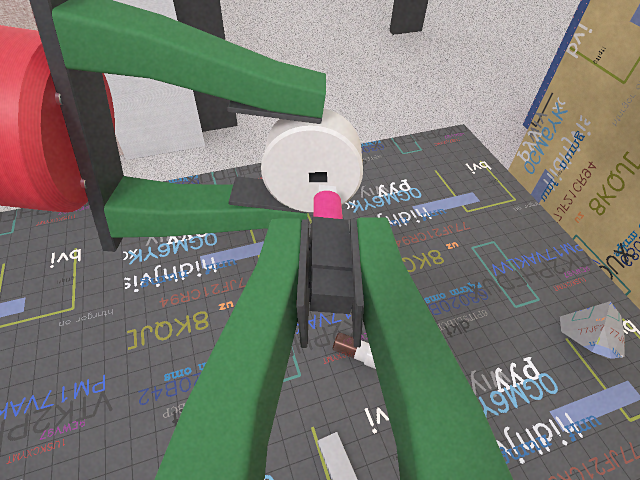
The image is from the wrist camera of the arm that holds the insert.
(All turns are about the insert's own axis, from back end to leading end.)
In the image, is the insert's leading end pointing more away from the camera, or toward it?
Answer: away
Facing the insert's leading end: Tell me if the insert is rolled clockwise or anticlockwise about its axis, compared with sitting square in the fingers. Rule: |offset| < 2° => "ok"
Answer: anticlockwise
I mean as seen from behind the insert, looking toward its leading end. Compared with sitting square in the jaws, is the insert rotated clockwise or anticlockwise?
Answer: clockwise
